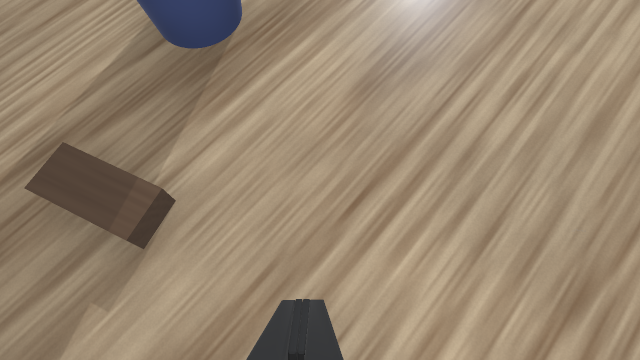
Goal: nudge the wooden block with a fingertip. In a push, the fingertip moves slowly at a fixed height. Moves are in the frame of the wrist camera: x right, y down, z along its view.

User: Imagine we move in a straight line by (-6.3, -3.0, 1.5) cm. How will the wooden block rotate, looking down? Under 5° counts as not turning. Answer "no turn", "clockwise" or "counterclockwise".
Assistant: no turn
